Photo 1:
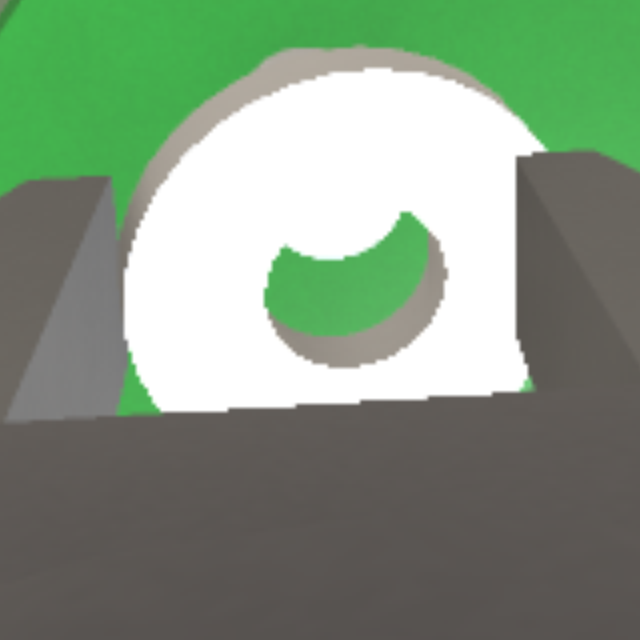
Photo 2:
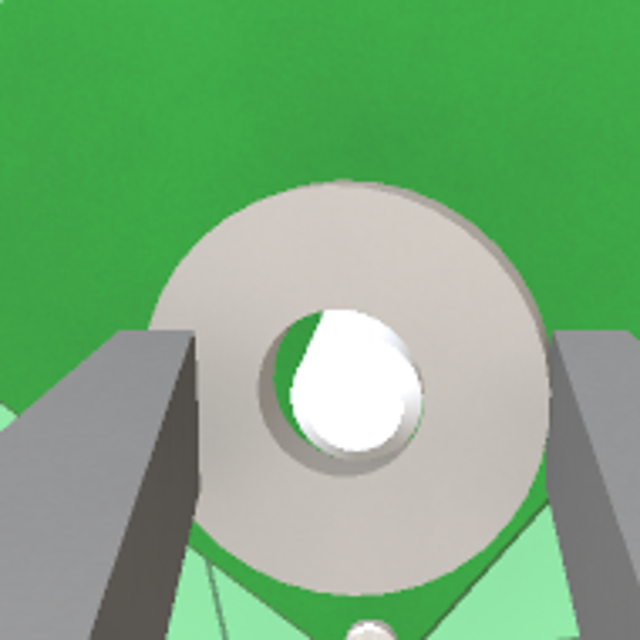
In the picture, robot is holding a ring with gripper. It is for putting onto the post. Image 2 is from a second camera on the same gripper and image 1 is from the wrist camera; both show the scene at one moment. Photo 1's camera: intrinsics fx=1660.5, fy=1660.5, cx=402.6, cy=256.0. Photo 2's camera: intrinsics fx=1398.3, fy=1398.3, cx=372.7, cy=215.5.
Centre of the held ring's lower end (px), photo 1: (341, 257)
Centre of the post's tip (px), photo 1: (335, 196)
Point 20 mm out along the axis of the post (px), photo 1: (367, 280)
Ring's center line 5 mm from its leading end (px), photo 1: (354, 283)
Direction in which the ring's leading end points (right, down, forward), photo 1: [-0.27, -0.46, 0.85]
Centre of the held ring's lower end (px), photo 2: (352, 380)
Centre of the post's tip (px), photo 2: (354, 405)
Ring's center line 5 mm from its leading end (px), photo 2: (341, 391)
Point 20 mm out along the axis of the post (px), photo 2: (331, 481)
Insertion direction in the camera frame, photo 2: [0.09, -0.22, 0.97]
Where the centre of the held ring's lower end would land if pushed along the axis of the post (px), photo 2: (357, 366)
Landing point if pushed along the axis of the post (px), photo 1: (335, 240)

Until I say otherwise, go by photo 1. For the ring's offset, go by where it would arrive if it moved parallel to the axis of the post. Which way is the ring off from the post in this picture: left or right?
left

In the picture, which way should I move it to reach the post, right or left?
right

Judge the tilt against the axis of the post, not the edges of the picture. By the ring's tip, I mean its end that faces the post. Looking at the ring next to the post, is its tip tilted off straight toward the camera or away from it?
Its tip is tilted off toward the camera.

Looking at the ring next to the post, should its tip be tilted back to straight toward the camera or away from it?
Its tip should be tilted back away from the camera.

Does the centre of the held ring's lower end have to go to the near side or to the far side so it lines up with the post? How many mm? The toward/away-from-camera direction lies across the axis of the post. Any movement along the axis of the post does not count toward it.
4.1 mm to the near side

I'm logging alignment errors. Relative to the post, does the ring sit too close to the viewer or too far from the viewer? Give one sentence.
It sits too far from the viewer.
